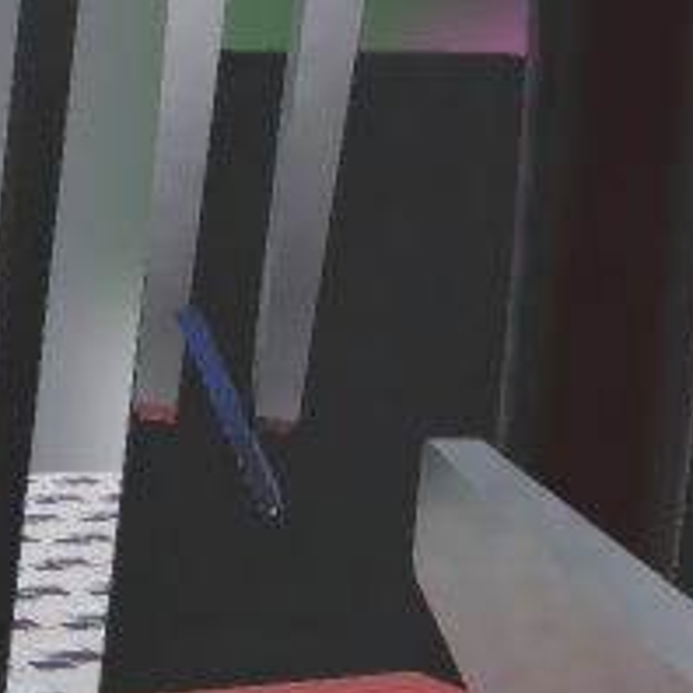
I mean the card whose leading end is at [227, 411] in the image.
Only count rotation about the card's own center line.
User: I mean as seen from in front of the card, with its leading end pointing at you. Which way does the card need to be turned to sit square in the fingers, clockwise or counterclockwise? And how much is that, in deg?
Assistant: clockwise, 30°

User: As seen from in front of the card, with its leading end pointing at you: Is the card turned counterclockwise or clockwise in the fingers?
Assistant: counterclockwise

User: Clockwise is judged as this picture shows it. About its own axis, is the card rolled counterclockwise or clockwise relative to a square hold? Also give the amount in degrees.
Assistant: counterclockwise, 30°

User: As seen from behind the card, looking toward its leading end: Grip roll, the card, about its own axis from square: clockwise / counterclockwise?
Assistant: clockwise
